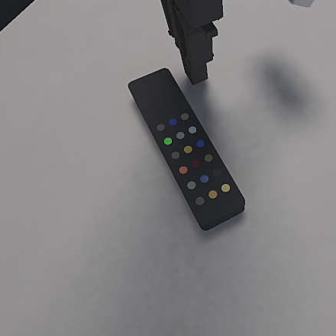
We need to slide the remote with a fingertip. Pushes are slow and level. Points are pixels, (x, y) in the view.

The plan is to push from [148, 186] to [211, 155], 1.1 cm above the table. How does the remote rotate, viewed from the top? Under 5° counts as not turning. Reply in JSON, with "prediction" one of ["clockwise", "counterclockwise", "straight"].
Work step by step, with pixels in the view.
In the view, it goes mostly right.
The center of mass is at [183, 143].
The push's line passes below the center of mass.
Pushing right, below the center of mass, turns it counterclockwise.
Answer: {"prediction": "counterclockwise"}
